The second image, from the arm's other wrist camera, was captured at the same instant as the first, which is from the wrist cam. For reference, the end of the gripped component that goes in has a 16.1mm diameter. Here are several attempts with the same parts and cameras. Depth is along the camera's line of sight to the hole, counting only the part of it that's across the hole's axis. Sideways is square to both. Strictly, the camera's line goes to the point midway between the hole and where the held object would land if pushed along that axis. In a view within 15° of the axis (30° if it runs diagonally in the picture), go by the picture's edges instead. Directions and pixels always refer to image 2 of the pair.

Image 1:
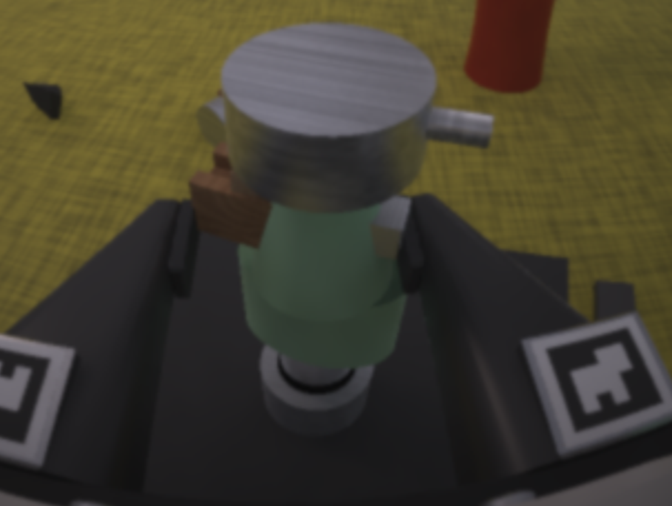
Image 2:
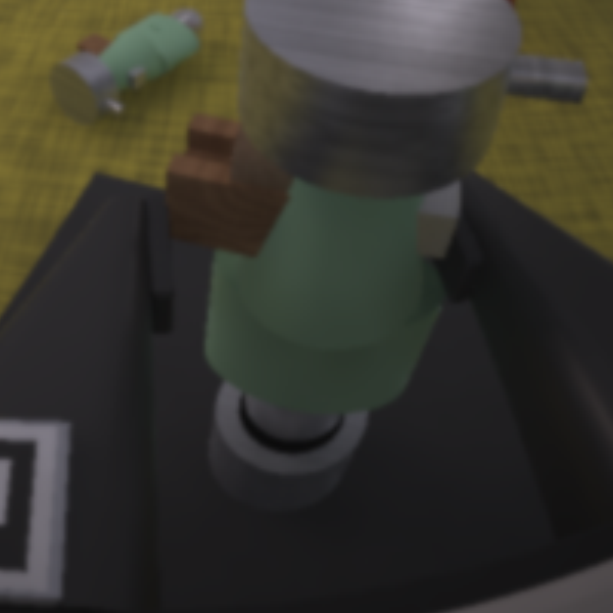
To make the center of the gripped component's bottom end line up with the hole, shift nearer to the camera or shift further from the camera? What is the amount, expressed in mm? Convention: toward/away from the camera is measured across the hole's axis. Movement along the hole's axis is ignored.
0 mm
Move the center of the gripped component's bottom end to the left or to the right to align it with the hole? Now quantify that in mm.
0 mm
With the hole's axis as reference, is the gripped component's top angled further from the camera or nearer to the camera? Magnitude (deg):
0.0 deg

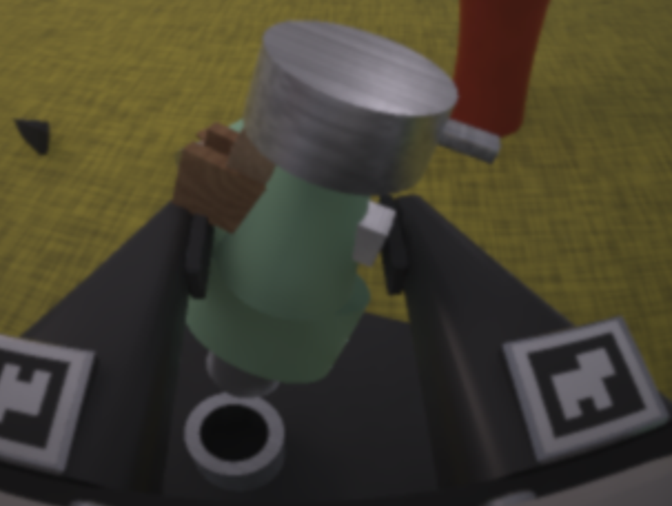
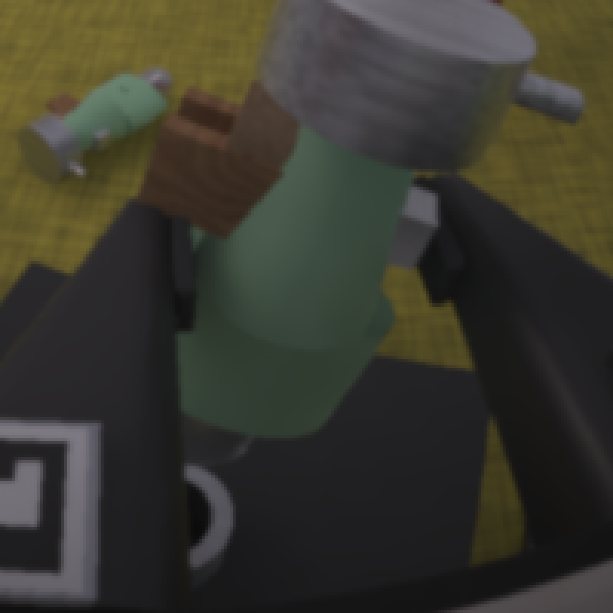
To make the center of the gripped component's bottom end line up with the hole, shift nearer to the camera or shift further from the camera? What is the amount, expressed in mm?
3 mm nearer
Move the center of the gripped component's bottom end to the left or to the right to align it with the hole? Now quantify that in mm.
4 mm left
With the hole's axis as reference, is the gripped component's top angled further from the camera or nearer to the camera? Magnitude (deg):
8.4 deg further
